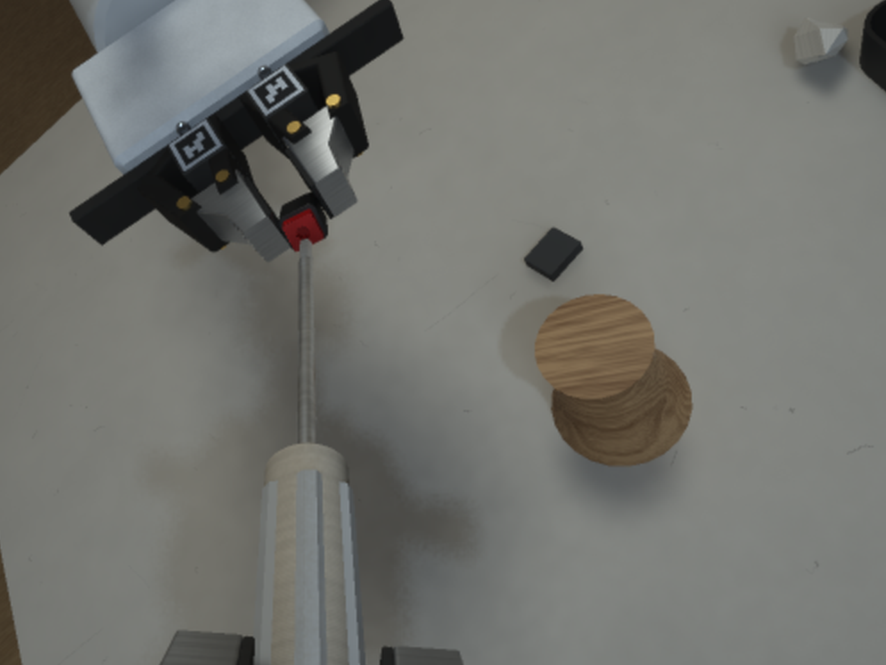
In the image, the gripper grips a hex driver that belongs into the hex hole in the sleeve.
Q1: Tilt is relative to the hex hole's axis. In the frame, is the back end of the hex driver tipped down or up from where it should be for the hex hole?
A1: down
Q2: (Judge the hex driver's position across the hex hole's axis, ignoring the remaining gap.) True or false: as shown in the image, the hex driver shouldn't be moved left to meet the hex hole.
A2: False
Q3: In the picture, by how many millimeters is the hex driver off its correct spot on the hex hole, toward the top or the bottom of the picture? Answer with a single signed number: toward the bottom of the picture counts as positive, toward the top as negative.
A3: +2 mm
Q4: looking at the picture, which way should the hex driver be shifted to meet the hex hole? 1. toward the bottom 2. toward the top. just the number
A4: 2
